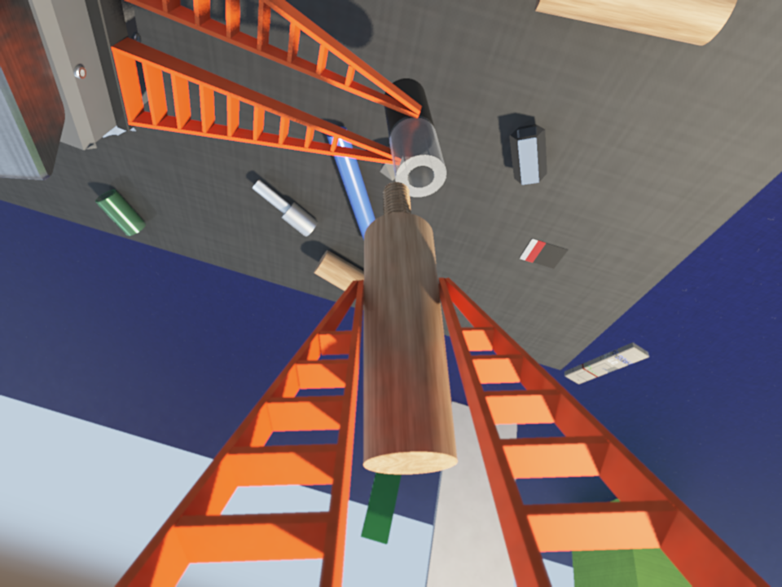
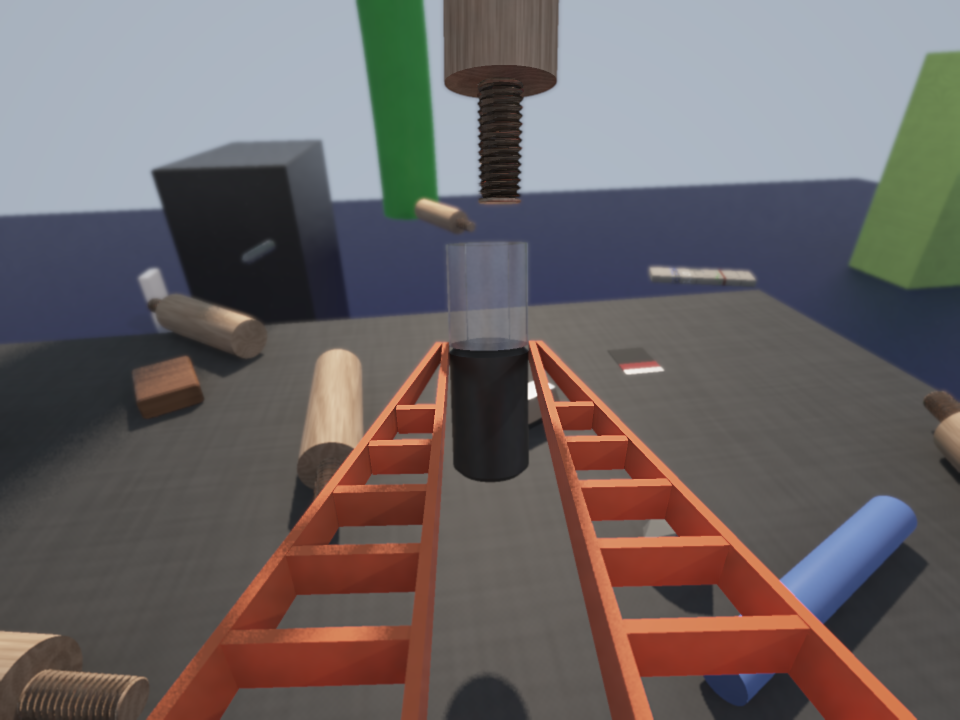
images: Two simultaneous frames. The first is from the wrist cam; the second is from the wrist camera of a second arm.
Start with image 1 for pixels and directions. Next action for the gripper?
Swing the held item's tail end 4° to the right, pivoting on its tip. Shift the held item 10 mm to the right and 2 mm further from the camera. Then push it straight in.
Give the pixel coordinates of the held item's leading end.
[396, 191]
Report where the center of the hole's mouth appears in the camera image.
[420, 177]
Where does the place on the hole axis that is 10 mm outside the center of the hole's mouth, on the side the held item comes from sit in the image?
[424, 194]
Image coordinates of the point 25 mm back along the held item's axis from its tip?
[398, 240]
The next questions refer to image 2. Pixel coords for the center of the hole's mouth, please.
[486, 243]
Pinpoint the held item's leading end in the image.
[499, 203]
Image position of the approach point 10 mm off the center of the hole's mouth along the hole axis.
[485, 201]
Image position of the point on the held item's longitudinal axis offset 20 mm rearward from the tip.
[500, 103]
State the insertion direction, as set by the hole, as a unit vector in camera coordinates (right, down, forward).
[0.02, 0.98, 0.18]
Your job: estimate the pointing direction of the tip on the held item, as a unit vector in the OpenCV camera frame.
[0.00, 0.97, 0.24]
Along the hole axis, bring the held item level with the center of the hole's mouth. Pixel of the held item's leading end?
[500, 241]
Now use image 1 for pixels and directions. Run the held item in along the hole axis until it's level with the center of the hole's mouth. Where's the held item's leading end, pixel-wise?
[393, 177]
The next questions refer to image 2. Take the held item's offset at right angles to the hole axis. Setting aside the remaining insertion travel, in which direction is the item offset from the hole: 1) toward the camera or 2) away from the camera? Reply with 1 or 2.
1
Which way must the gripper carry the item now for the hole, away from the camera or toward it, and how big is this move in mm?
Away from the camera, 10 mm.
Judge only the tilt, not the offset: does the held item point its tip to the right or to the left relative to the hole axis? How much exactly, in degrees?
1° left
